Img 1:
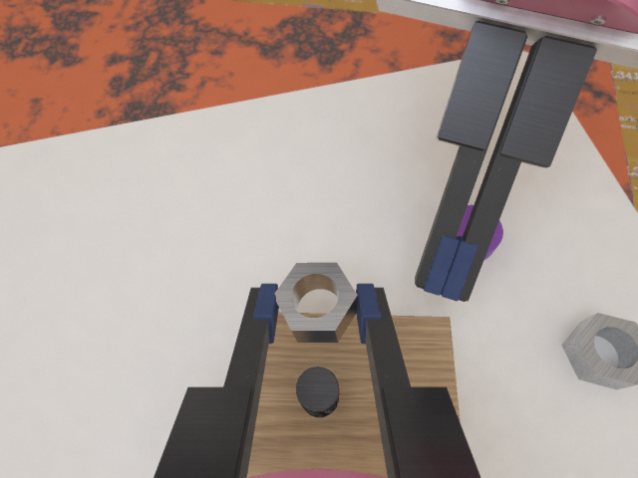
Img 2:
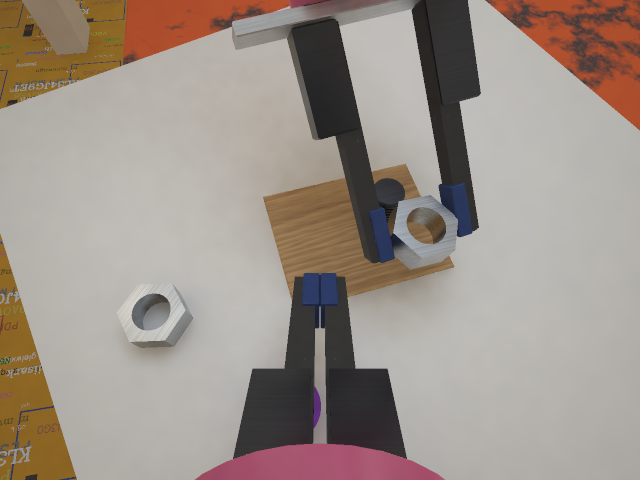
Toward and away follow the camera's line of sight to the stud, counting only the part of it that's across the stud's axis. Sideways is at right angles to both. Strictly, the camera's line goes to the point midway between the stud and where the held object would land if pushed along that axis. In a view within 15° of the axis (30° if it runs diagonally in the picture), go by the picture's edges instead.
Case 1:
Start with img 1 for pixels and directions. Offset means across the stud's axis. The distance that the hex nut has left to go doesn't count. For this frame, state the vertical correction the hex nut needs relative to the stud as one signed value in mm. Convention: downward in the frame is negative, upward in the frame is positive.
-35.0 mm
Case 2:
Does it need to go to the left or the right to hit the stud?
left
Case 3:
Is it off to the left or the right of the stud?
right
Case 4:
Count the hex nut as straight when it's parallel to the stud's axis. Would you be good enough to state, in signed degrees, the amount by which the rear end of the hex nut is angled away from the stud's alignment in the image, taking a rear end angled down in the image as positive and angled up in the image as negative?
-3°
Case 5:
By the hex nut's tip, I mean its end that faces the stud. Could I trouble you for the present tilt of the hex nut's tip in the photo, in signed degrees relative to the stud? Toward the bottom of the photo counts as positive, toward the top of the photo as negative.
+3°
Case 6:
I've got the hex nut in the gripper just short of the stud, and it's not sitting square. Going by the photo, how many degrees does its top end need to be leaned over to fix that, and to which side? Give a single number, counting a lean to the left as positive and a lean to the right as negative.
-5°
